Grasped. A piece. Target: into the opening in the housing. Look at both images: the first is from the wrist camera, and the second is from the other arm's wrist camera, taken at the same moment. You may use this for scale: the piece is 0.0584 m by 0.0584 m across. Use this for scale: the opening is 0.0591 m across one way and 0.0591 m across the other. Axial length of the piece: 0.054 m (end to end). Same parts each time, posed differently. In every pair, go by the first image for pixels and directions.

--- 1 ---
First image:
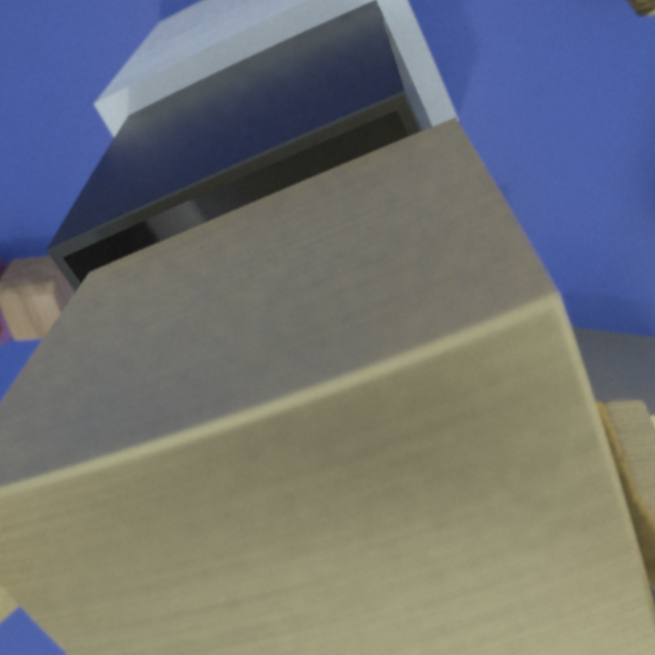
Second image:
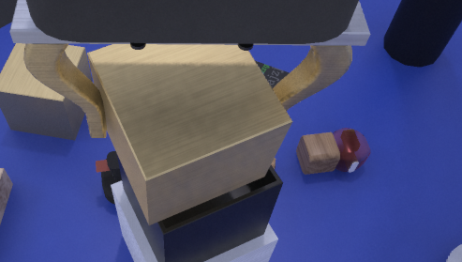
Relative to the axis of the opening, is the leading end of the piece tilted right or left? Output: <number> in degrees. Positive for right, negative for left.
+2
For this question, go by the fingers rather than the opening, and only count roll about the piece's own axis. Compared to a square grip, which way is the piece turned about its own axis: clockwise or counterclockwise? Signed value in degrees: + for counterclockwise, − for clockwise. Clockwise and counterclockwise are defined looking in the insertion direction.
+24
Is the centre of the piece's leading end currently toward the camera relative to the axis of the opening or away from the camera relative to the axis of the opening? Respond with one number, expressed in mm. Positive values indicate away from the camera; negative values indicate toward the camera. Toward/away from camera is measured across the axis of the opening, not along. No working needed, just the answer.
-2.5

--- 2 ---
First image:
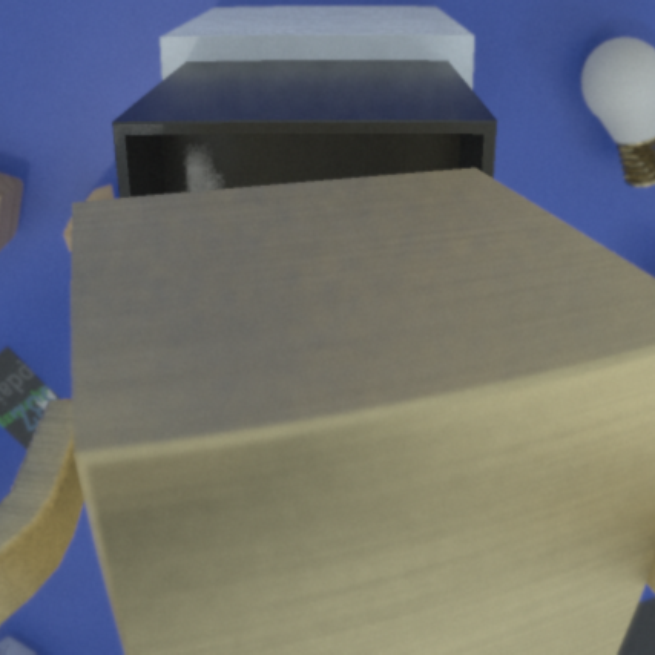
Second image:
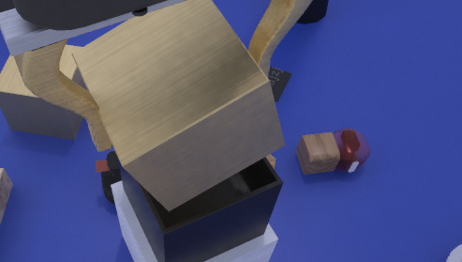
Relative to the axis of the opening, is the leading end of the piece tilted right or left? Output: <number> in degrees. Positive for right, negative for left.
-19
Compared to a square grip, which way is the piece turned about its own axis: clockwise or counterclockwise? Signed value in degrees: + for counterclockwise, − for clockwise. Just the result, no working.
-1
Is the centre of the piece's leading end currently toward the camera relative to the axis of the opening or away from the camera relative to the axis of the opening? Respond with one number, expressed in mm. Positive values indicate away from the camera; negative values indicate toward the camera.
+1.9

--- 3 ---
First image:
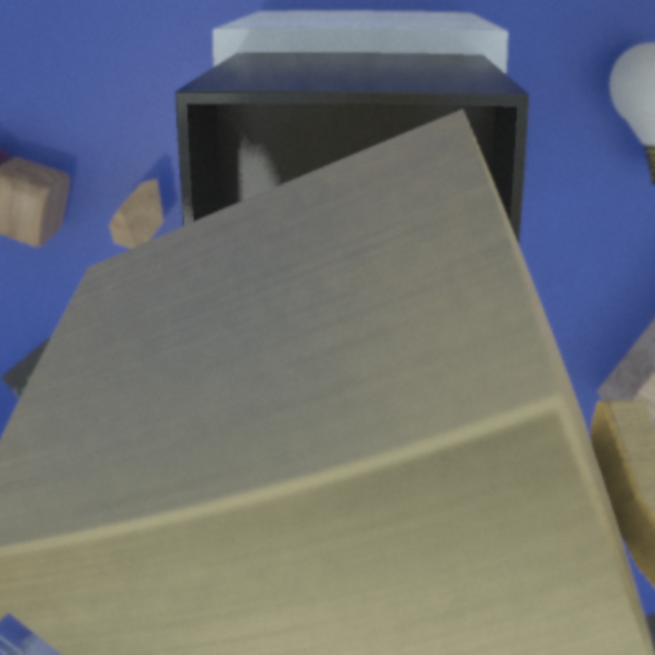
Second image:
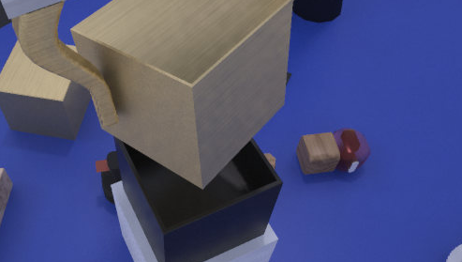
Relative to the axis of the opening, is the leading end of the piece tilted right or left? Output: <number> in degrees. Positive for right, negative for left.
-3
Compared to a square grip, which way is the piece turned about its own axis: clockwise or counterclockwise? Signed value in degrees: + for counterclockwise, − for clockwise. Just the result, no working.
+25
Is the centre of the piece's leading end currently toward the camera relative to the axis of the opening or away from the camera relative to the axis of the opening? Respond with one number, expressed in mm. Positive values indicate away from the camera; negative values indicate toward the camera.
+2.4
